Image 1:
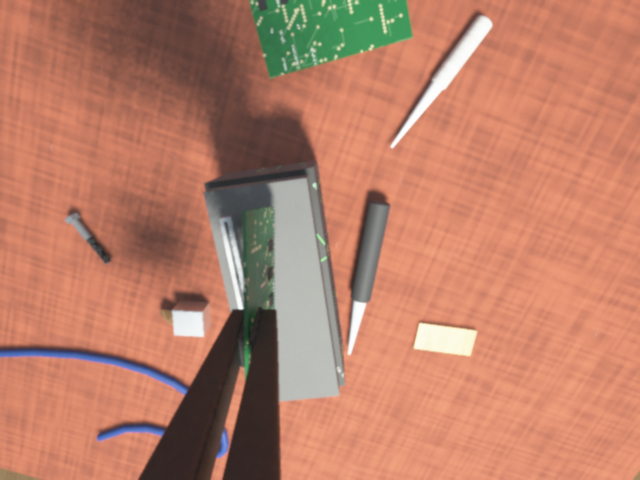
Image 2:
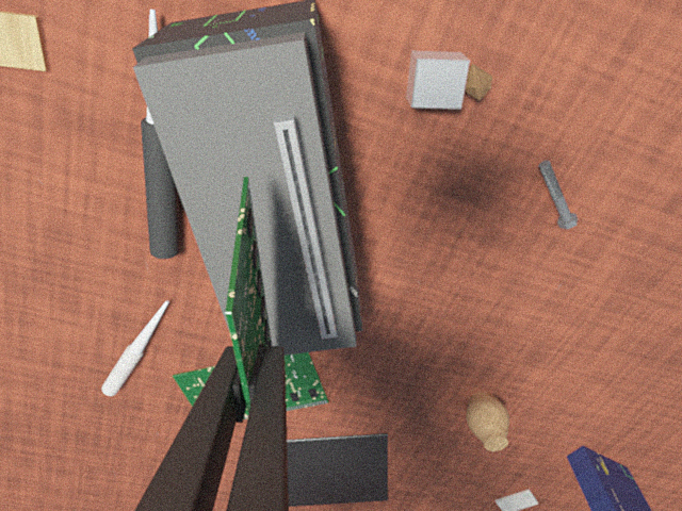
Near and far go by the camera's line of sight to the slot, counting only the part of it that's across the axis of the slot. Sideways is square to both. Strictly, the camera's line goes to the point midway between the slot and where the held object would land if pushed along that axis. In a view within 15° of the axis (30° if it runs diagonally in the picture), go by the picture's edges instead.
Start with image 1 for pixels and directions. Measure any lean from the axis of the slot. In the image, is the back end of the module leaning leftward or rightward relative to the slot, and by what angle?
Leftward, 6°
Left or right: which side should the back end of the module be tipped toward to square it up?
Right
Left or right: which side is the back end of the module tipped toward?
Left
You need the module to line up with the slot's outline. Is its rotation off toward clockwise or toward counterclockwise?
It's off toward clockwise.
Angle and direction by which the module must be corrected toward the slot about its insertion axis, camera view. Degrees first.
8° counterclockwise
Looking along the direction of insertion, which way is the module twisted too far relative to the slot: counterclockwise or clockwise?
clockwise
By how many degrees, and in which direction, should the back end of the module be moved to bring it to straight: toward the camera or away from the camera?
8°, away from the camera
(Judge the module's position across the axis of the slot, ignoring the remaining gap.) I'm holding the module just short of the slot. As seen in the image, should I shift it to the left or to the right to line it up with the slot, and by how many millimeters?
To the left, 13.9 mm
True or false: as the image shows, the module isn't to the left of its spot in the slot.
True
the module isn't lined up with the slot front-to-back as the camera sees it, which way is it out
forward, toward the camera
